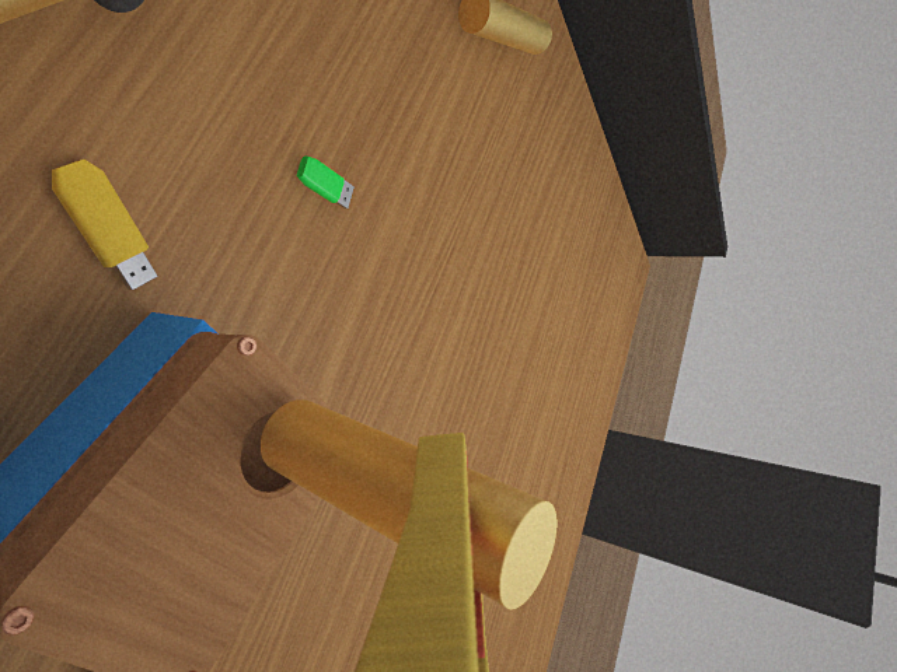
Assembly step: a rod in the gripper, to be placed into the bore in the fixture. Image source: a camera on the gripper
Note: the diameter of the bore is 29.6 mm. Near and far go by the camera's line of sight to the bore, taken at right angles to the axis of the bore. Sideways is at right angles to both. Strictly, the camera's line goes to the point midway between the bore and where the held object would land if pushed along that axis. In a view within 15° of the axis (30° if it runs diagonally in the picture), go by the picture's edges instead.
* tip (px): (294, 435)
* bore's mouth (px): (279, 453)
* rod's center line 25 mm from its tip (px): (337, 457)
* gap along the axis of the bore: 9.4 mm
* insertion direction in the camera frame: [-0.77, -0.03, 0.64]
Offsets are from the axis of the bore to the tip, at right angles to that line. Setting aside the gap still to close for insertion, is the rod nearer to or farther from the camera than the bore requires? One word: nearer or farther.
nearer
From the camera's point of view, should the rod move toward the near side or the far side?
Toward the far side.
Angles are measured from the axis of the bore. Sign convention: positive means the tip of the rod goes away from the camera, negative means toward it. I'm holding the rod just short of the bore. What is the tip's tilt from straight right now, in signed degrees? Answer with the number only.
-4
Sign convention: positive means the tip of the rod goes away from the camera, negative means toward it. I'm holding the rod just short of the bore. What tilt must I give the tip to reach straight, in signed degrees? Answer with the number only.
4
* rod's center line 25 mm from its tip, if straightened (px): (337, 447)
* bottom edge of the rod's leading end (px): (277, 471)
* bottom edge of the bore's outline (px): (264, 492)
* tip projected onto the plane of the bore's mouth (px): (279, 431)
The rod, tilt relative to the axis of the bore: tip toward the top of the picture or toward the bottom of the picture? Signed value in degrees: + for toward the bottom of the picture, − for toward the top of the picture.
-7
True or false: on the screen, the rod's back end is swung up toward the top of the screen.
False
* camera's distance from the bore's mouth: 21.6 cm
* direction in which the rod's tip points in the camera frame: [-0.77, -0.18, 0.61]
